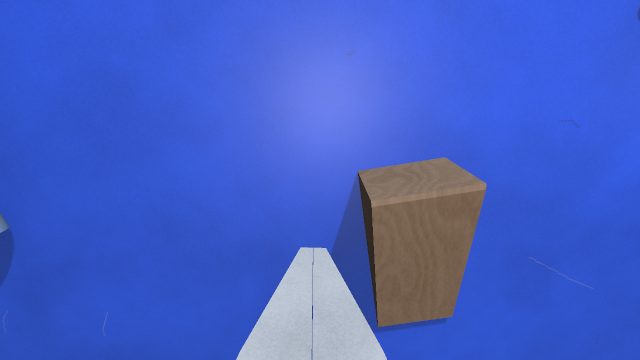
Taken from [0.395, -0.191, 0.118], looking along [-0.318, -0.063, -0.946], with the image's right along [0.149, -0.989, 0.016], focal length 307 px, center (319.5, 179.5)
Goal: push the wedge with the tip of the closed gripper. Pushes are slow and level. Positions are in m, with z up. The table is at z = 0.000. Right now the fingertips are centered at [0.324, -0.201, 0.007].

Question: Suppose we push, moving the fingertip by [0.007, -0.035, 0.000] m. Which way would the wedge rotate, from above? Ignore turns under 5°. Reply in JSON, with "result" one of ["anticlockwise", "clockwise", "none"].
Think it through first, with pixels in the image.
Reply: The push goes from [313, 256] to [398, 252].
In the image, it goes mostly right.
The center of mass is at [413, 238]. Projected to the push's height, it's at [410, 233].
The push's line passes below the center of mass.
Pushing right, below the center of mass, turns it counterclockwise.
Answer: {"result": "anticlockwise"}

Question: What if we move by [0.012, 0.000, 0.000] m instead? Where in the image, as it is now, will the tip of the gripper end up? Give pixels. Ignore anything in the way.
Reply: [318, 230]
